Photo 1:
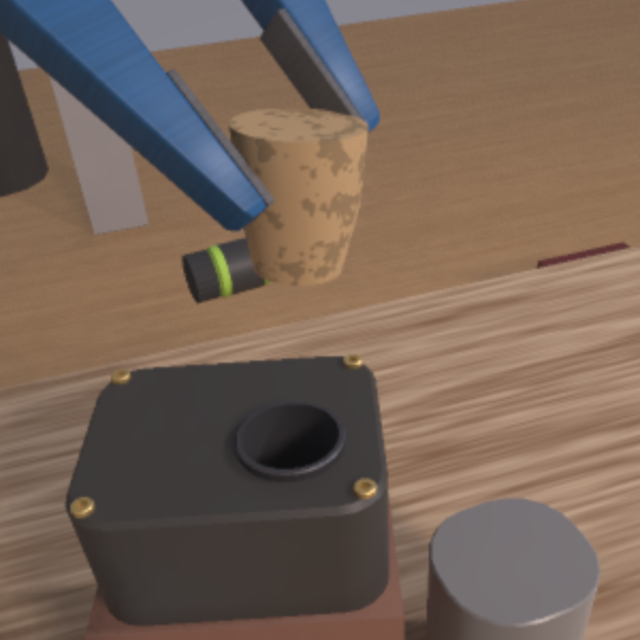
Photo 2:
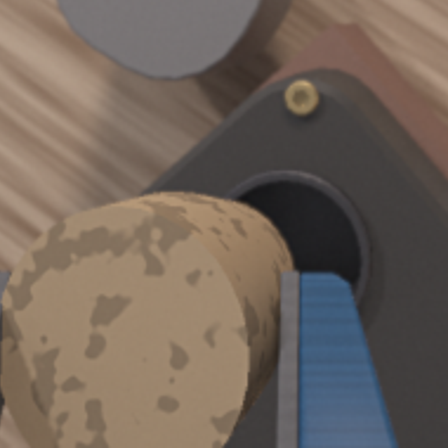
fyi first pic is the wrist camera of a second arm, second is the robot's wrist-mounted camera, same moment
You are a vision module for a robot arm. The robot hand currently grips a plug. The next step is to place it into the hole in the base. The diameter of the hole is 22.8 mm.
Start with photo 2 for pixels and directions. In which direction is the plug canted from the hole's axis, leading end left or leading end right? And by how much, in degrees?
Right, 8°
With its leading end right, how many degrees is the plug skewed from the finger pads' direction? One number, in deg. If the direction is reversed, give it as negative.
15
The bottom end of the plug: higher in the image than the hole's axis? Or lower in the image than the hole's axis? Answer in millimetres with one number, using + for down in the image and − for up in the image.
-8
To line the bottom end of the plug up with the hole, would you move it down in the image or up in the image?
Down
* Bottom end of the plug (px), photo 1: (298, 267)
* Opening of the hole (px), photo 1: (290, 435)
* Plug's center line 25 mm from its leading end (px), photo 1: (299, 126)
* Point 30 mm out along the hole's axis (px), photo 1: (276, 325)
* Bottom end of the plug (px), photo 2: (220, 279)
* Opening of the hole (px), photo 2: (285, 259)
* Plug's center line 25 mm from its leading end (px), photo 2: (120, 347)
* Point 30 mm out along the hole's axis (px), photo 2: (248, 314)
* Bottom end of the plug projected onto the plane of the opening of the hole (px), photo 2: (284, 206)
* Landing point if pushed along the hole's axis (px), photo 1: (315, 447)
